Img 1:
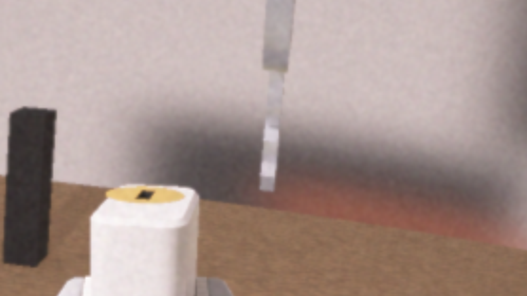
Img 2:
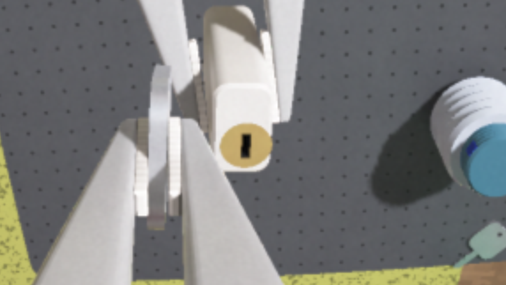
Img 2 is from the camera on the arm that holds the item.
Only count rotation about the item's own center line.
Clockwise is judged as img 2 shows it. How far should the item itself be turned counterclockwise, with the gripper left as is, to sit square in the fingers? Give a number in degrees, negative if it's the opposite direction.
2
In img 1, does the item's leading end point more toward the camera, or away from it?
Away
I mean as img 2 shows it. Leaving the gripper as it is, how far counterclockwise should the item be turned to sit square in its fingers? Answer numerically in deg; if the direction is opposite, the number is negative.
2
